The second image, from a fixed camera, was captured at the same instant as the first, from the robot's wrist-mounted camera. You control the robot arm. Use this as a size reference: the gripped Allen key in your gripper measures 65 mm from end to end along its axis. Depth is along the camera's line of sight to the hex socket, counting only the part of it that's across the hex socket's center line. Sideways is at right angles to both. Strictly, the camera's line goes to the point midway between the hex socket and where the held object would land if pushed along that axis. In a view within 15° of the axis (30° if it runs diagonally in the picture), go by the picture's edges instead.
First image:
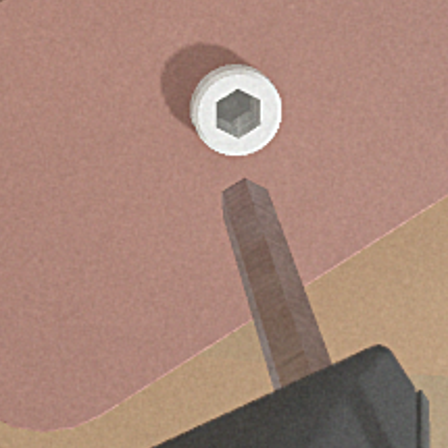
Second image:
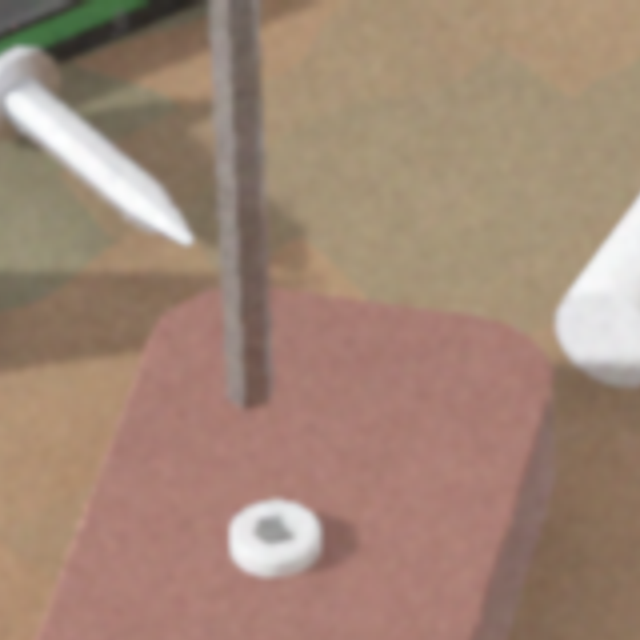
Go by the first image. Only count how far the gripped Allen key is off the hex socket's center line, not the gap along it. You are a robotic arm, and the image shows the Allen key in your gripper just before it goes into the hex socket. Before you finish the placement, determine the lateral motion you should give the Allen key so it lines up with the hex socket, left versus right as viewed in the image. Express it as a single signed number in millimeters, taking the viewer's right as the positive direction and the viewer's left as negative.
+3.1 mm
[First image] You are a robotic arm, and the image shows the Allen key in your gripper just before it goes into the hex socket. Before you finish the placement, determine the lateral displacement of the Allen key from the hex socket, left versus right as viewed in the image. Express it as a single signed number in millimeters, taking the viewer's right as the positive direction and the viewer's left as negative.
-3.1 mm
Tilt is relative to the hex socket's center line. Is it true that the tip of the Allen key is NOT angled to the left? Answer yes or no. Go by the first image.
yes
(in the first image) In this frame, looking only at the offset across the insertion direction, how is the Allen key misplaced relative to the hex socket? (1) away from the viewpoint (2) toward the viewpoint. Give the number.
1
